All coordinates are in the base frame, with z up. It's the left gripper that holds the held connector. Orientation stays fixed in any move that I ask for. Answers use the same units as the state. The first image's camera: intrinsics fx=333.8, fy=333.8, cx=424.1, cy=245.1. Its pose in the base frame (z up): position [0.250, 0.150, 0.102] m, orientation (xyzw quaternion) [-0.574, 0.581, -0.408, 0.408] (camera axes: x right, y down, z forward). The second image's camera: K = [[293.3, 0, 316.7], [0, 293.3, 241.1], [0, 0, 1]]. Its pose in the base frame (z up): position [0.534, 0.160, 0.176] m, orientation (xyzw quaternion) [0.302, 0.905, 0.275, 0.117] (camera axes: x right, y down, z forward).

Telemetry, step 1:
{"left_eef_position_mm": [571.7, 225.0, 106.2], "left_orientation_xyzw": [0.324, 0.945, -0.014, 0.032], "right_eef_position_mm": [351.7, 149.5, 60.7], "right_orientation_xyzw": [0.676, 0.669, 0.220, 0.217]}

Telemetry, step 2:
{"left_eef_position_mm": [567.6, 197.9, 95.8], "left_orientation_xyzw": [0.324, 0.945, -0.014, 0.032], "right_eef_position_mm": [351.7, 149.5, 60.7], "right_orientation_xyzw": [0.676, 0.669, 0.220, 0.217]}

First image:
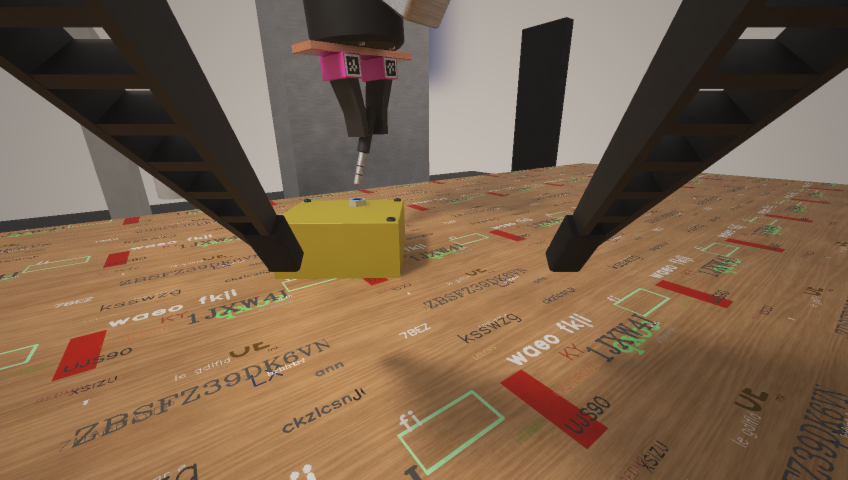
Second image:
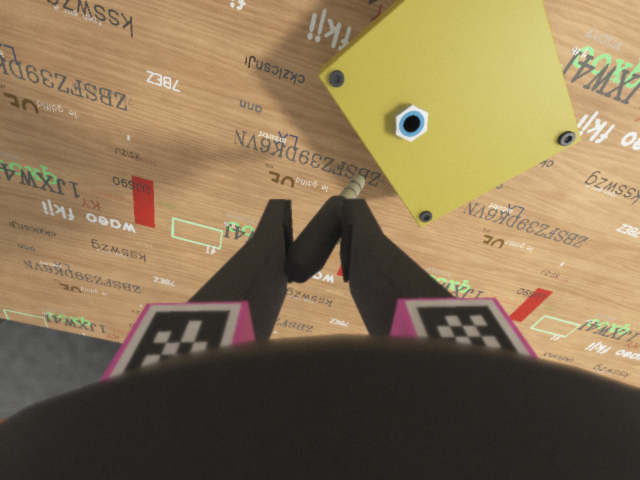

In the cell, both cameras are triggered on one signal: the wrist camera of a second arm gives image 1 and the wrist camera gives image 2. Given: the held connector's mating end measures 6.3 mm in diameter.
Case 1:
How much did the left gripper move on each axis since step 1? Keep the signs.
[-4.1, -27.1, -10.4]
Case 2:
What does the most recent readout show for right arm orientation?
[0.676, 0.669, 0.220, 0.217]
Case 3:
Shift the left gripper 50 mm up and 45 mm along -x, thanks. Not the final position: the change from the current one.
[-45.0, 0.0, 50.0]
